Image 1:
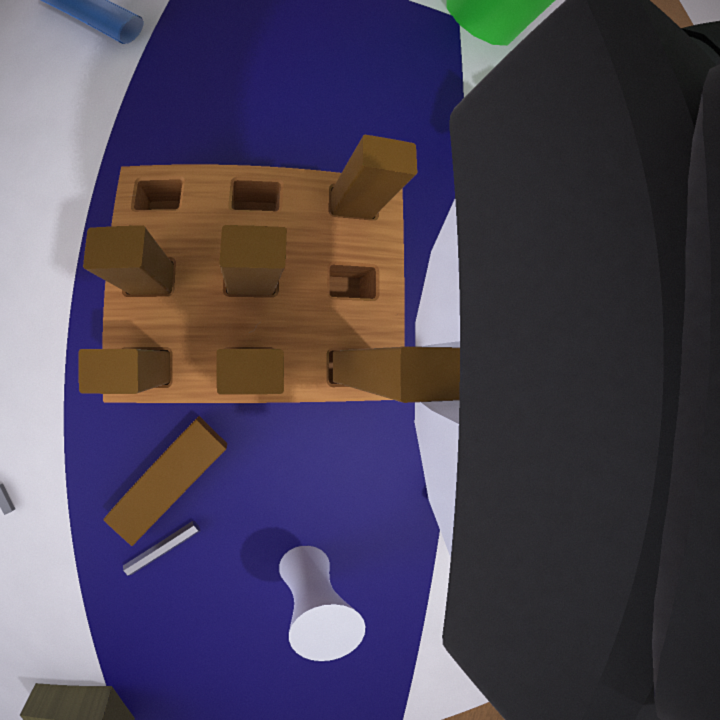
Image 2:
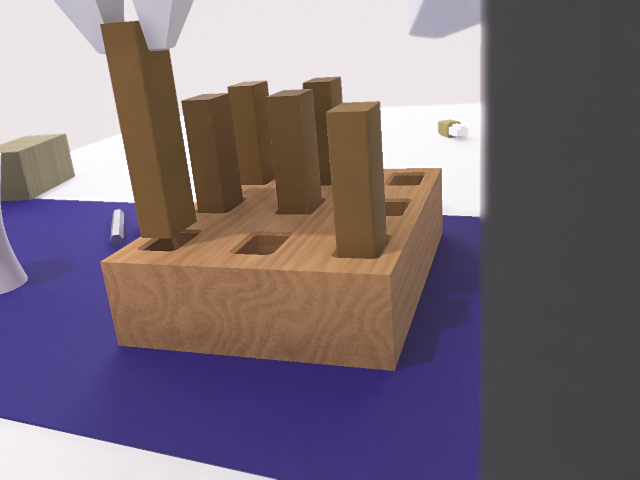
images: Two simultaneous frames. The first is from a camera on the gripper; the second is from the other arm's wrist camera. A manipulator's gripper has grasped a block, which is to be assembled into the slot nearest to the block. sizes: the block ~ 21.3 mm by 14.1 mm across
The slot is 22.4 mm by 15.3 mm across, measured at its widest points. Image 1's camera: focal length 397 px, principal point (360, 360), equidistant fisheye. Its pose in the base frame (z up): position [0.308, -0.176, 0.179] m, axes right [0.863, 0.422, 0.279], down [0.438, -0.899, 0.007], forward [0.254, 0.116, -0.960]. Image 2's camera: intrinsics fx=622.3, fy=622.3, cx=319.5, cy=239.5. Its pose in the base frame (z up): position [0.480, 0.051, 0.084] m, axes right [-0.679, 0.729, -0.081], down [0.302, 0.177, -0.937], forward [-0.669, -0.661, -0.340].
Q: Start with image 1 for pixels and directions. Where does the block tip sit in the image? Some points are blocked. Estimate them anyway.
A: (356, 366)
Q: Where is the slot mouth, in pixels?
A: (353, 367)
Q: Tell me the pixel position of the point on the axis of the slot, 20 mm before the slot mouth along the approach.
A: (366, 368)
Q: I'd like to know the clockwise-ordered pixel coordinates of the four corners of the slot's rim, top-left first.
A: (329, 350), (376, 350), (376, 383), (329, 384)
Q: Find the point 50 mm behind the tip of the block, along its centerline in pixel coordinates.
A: (397, 370)
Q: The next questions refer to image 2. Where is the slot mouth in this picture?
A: (170, 239)
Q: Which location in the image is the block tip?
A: (169, 229)
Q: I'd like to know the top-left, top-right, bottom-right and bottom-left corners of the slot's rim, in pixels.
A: (138, 249), (168, 229), (200, 230), (173, 250)
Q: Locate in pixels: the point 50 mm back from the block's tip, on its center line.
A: (147, 103)
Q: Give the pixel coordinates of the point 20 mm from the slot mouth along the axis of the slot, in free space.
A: (162, 191)
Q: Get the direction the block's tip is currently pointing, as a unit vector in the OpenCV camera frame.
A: [0.08, 0.94, 0.34]
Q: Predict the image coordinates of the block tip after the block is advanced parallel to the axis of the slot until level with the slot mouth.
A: (171, 239)
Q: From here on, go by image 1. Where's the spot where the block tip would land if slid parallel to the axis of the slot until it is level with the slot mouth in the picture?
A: (353, 366)
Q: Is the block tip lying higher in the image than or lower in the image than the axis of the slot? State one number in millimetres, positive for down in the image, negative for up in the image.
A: -1
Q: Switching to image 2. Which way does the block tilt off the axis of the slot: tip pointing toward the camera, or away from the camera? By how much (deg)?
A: 0°
